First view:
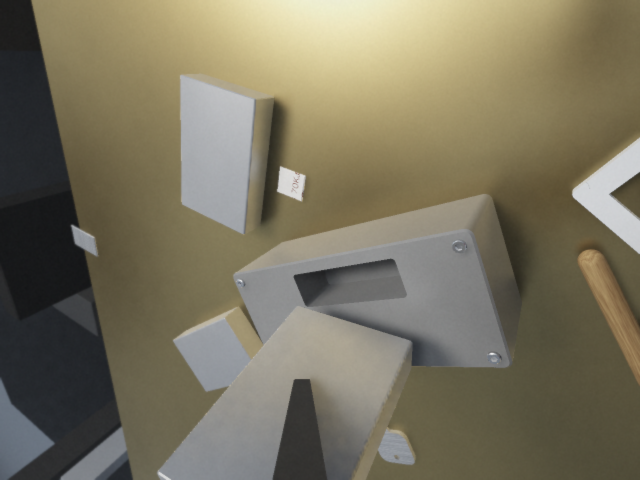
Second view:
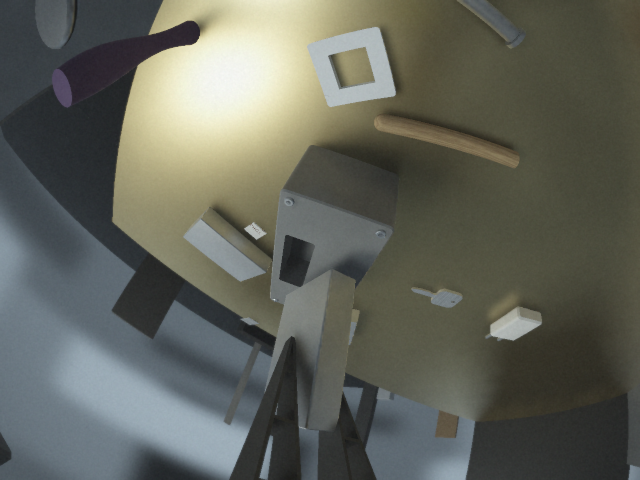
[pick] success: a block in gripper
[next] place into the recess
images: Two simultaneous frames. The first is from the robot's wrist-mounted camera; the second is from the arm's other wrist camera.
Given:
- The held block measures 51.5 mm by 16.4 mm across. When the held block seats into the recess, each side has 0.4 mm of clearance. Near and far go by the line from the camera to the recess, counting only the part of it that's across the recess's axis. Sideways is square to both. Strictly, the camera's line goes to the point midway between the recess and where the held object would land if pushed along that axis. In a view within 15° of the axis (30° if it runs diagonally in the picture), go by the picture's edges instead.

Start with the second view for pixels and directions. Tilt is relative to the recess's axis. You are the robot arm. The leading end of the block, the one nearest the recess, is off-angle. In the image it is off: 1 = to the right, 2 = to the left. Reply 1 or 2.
2

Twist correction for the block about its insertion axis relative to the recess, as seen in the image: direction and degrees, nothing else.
counterclockwise 23°

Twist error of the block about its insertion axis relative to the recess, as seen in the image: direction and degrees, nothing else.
clockwise 23°

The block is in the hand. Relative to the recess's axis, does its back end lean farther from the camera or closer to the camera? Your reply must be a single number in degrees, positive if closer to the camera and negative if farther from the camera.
-2

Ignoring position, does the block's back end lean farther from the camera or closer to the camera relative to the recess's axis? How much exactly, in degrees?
Farther, 2°
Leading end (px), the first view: [351, 335]
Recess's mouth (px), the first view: [345, 285]
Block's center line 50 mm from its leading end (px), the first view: [285, 441]
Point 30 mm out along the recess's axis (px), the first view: [309, 323]
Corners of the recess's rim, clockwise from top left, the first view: [292, 275], [394, 258], [408, 297], [306, 307]
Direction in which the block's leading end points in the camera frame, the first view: [0.48, -0.49, 0.73]
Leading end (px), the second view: [317, 288]
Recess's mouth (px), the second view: [294, 264]
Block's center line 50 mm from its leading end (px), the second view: [302, 372]
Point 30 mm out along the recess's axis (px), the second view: [277, 306]
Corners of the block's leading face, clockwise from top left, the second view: [286, 295], [332, 268], [355, 279], [306, 303]
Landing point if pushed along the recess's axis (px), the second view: [322, 273]
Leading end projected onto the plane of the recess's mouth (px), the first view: [362, 321]
